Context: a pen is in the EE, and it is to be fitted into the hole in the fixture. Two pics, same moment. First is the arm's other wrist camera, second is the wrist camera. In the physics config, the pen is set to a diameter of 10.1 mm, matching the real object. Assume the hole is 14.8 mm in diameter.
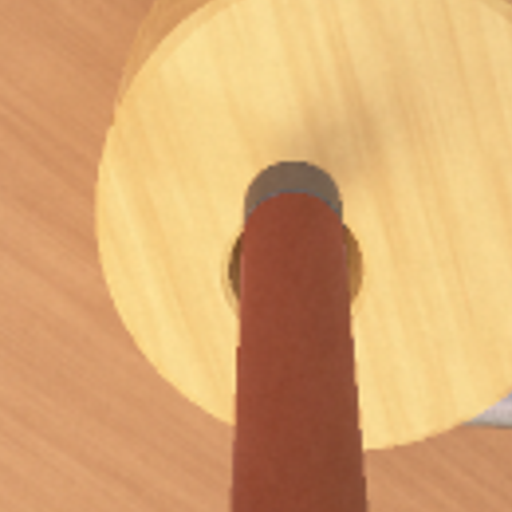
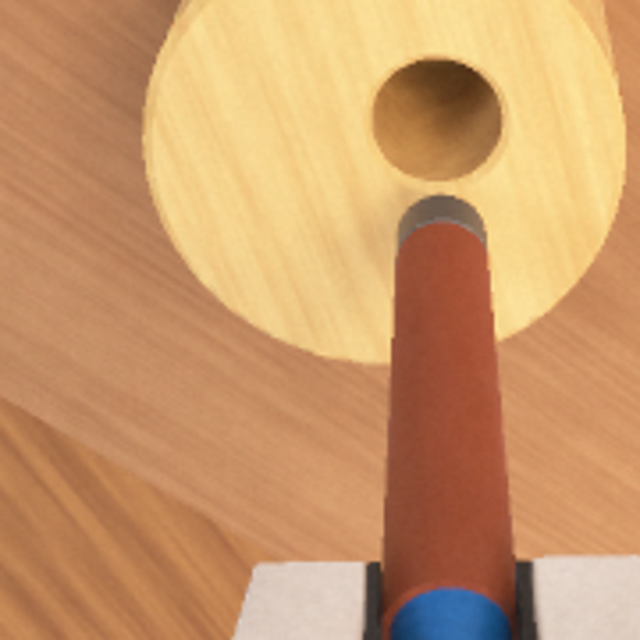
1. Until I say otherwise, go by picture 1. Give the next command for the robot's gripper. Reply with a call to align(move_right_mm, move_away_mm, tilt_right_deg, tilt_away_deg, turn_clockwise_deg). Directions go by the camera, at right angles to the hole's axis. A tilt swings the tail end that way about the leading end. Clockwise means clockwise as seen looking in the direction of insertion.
align(-0.4, 10.0, 2, -6, 0)
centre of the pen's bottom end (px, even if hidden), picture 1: (292, 203)
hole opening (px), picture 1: (296, 273)
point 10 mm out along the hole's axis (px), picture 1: (300, 305)
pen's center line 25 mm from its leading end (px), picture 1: (295, 315)
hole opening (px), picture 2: (436, 125)
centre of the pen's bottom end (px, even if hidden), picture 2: (441, 233)
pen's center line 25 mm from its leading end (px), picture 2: (443, 332)
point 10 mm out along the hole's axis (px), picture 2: (434, 165)
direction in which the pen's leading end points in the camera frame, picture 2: [0.00, -0.54, 0.84]
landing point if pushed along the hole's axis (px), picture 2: (442, 205)
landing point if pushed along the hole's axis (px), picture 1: (290, 184)

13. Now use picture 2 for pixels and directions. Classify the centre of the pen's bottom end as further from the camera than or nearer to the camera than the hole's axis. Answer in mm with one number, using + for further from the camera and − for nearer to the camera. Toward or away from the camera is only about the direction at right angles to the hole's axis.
9.9
